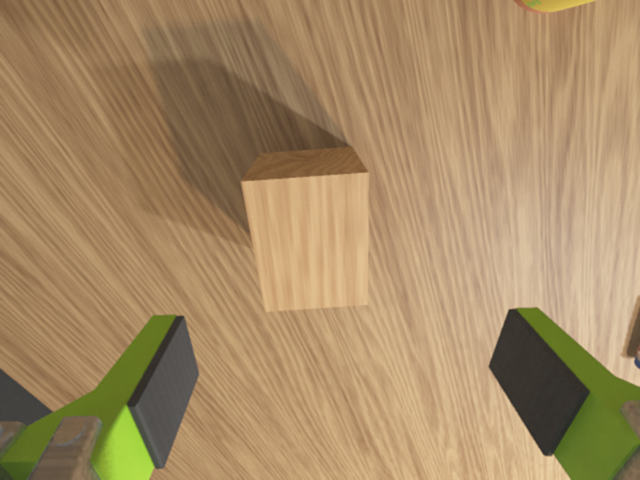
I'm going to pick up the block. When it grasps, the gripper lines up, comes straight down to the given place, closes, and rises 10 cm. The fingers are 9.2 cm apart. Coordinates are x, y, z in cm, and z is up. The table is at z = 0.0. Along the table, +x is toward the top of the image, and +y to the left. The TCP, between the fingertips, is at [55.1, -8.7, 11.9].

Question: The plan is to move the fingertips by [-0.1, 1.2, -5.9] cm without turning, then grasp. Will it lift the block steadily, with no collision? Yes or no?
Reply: No
